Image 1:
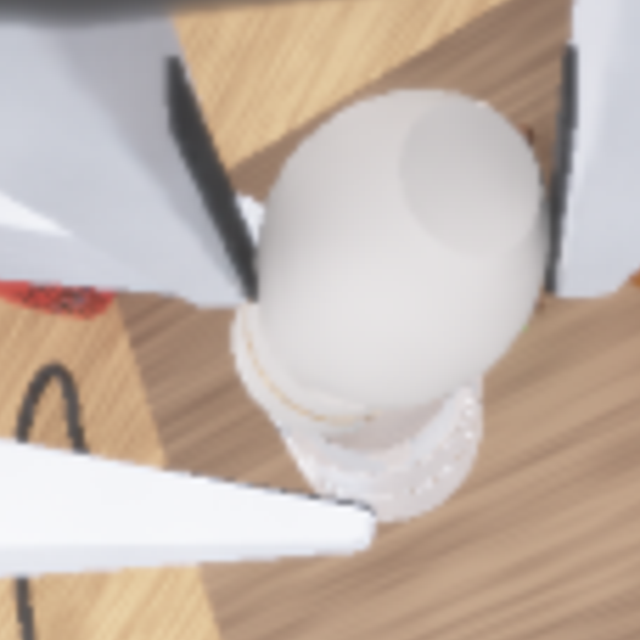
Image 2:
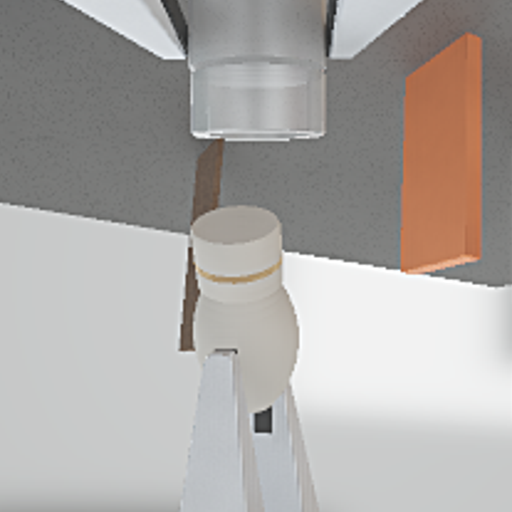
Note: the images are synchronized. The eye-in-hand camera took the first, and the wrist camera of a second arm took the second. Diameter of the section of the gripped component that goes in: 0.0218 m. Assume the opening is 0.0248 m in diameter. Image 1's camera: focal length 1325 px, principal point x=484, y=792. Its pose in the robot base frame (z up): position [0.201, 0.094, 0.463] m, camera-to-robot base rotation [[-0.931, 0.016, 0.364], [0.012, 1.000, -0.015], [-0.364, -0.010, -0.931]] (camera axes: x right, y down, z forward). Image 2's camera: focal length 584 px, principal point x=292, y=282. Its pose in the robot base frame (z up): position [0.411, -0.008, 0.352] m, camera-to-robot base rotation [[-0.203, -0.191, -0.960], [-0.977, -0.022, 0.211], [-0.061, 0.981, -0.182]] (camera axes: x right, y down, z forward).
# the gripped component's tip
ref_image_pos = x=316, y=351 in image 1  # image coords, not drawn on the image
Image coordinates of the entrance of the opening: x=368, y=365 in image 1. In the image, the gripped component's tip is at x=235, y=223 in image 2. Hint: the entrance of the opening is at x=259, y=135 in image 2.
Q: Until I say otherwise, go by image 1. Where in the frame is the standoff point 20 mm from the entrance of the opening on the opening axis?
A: x=354, y=314
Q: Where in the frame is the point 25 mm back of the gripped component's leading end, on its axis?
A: x=372, y=289
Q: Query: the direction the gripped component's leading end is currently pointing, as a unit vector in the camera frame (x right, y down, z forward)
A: [-0.37, -0.03, 0.93]
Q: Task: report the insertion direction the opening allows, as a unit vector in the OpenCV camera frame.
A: [0.00, 0.00, 1.00]
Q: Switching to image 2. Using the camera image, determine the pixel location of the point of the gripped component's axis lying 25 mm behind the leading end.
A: x=244, y=309
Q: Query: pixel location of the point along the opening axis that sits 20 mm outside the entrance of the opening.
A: x=260, y=219
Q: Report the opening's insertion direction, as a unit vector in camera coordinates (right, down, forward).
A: [-0.01, -0.98, -0.18]
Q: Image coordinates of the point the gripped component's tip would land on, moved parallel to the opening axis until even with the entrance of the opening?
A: x=233, y=134
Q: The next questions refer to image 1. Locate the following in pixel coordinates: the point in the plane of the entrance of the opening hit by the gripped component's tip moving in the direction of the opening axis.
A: x=335, y=400
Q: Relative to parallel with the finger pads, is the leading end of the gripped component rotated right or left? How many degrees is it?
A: 22° left
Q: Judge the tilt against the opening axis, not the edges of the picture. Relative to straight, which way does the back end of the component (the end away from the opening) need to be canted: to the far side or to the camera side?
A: Far side
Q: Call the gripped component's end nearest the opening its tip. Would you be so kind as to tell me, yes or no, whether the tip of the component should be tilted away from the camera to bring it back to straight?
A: No
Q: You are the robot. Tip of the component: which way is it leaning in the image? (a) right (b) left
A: b
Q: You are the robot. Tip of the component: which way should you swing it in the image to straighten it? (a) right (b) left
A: a
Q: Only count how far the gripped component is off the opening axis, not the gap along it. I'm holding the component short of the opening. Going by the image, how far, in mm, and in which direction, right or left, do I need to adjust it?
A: 6.1 mm, right
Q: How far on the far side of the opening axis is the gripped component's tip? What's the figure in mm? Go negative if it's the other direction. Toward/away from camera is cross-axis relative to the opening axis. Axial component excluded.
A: -3.2
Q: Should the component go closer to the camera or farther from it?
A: Farther
